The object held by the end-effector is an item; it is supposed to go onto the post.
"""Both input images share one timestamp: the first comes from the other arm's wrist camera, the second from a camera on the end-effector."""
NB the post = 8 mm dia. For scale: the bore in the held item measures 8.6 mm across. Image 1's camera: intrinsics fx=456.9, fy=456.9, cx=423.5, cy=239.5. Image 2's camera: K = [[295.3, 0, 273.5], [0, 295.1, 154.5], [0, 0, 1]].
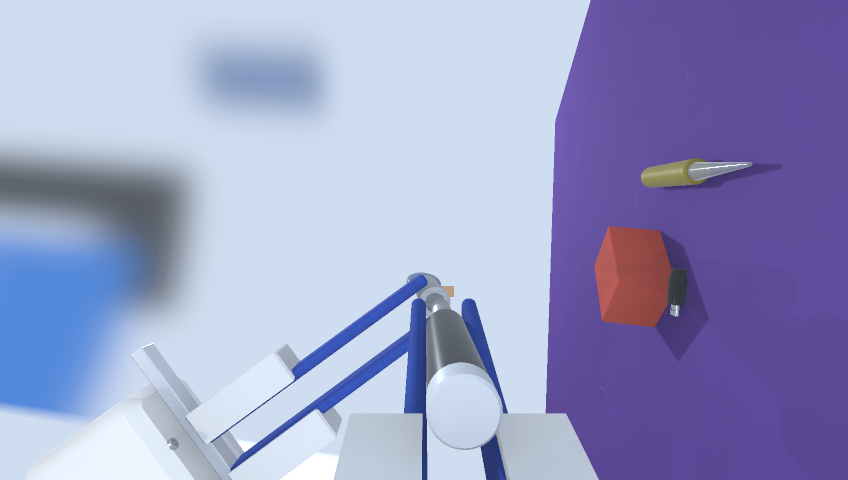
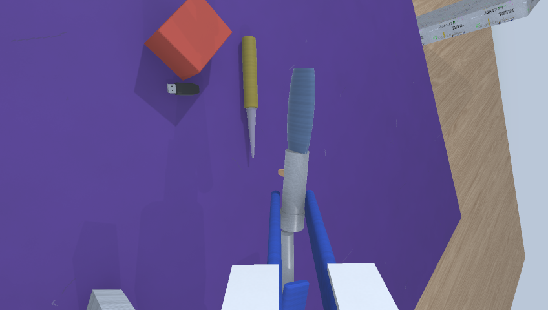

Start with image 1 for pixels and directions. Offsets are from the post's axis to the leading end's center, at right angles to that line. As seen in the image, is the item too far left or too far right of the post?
Too far left
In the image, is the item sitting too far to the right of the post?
No
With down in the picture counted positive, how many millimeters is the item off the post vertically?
-2 mm
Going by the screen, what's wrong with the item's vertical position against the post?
It's high
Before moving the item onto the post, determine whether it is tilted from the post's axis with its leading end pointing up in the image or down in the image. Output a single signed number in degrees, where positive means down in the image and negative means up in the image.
2
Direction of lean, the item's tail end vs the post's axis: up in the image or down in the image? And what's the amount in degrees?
2° up
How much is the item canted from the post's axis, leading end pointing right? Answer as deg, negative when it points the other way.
5
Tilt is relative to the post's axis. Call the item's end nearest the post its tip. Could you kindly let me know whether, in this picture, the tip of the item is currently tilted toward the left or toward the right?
The tip is tilted toward the right.
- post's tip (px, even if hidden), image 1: (440, 307)
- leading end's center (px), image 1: (434, 302)
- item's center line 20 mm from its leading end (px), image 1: (430, 294)
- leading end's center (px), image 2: (291, 226)
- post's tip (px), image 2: (286, 230)
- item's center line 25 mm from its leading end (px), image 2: (294, 185)
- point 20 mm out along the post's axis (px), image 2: (286, 197)
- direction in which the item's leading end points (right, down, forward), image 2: [-0.06, 0.97, 0.23]
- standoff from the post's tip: 3 mm
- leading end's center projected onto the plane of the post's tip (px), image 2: (291, 231)
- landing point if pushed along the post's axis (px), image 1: (435, 303)
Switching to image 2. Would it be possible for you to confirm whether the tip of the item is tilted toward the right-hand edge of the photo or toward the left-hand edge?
It is tilted toward the left-hand edge.
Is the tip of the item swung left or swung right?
It's swung left.
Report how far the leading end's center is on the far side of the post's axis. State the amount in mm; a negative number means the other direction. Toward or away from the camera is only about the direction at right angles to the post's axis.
-1
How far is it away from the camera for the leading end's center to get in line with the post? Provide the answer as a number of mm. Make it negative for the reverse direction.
1
